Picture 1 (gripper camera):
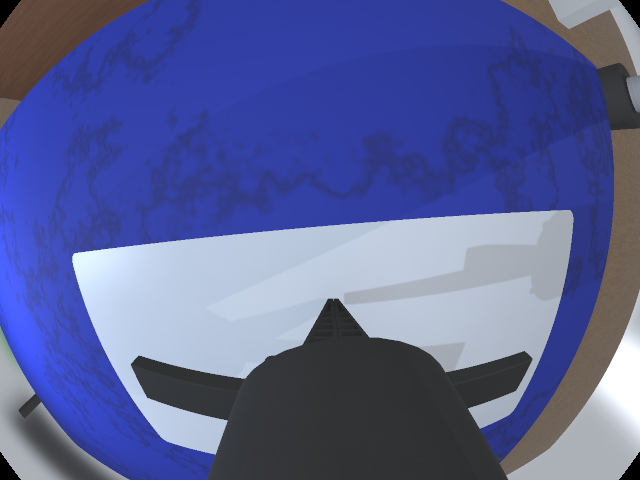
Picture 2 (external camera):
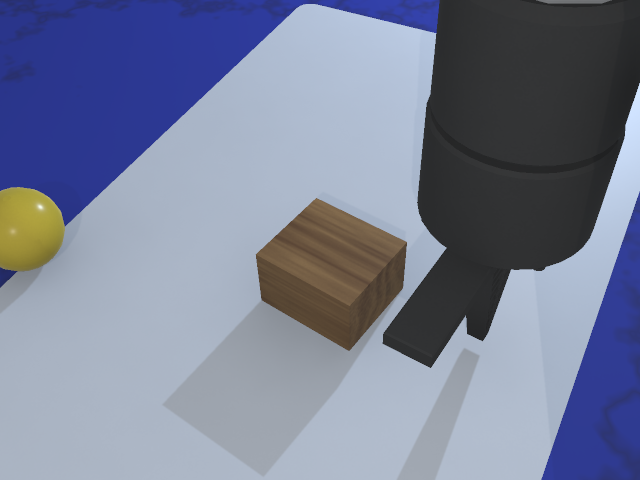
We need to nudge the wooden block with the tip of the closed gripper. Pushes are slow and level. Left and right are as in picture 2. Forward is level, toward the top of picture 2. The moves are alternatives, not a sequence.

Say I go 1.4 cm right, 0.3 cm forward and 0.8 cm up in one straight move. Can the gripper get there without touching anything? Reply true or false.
true

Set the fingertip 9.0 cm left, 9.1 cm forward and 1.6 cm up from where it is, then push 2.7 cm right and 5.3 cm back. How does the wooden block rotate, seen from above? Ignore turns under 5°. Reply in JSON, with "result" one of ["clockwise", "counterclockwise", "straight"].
{"result": "straight"}

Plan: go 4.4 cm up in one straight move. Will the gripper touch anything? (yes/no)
no

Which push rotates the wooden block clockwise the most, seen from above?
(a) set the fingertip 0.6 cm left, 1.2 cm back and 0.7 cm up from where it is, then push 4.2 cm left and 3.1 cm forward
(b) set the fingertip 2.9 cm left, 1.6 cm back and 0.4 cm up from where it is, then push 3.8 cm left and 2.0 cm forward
(b)

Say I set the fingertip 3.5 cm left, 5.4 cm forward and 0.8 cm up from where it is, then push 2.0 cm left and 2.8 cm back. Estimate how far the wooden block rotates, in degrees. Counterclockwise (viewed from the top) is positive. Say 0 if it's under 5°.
0

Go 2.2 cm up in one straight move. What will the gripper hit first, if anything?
Nothing

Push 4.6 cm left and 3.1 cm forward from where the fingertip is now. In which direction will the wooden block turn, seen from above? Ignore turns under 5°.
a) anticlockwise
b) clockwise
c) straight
a

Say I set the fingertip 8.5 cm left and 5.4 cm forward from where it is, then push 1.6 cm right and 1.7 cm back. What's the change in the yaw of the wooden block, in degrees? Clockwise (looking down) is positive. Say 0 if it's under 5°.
0

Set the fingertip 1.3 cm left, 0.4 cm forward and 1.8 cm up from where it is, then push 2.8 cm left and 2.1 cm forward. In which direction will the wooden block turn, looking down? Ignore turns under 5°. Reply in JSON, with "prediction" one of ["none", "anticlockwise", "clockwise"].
{"prediction": "anticlockwise"}

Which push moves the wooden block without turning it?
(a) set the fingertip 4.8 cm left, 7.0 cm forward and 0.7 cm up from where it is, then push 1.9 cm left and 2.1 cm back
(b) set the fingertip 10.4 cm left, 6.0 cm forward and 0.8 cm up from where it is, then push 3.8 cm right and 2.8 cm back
(b)

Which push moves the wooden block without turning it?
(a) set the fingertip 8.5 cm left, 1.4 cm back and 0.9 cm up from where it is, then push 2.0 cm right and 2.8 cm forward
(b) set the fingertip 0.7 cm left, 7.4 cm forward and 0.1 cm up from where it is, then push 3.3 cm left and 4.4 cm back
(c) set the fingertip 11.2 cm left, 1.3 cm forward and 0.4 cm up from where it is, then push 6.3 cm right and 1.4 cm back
(a)

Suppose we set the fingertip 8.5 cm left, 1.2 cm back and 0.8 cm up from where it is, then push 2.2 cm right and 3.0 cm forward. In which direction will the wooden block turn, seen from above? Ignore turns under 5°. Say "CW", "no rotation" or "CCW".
no rotation

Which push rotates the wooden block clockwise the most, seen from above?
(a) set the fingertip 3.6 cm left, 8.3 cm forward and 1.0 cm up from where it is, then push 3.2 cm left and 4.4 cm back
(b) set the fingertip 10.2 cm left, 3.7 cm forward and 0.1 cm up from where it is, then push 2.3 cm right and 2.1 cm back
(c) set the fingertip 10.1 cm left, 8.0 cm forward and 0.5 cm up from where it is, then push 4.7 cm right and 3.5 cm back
(c)
